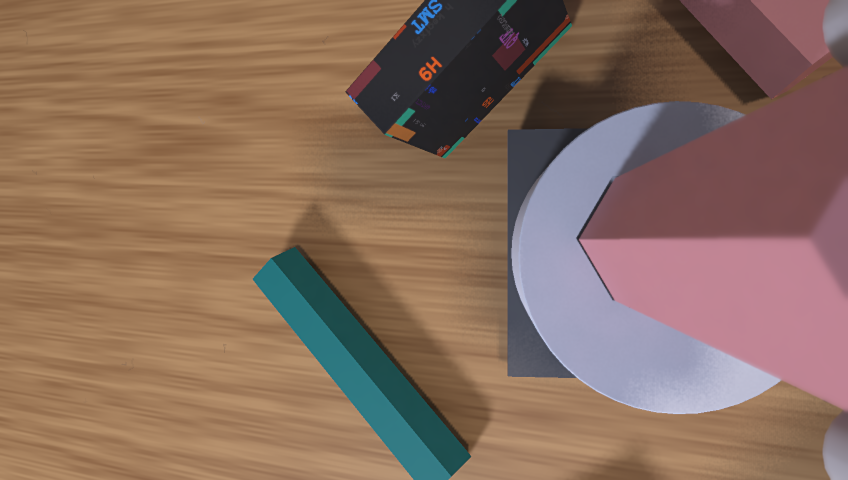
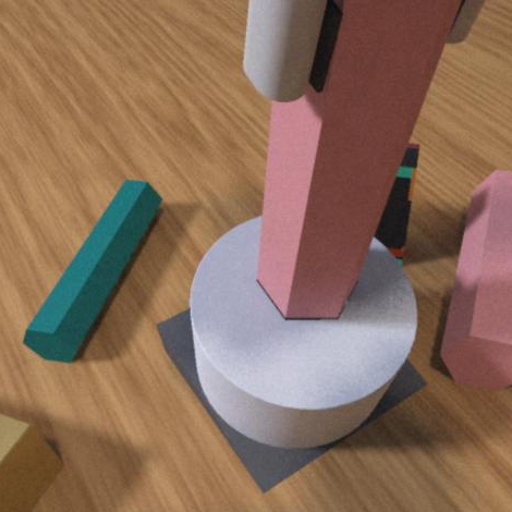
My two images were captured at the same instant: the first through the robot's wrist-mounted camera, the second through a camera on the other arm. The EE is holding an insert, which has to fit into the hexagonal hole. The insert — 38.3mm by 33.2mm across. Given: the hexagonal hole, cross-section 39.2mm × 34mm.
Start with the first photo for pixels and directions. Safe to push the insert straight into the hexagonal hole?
Yes. It's lined up and straight, so slide it straight in.
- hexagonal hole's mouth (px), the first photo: (649, 238)
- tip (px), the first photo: (651, 239)
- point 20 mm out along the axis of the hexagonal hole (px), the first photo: (671, 238)
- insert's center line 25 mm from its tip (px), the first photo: (680, 239)
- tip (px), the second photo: (308, 279)
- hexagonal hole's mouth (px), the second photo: (308, 280)
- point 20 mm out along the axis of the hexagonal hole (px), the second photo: (315, 249)
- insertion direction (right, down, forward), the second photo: [-0.16, 0.47, 0.87]
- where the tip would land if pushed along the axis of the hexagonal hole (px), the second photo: (307, 281)
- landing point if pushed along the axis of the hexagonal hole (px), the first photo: (650, 239)
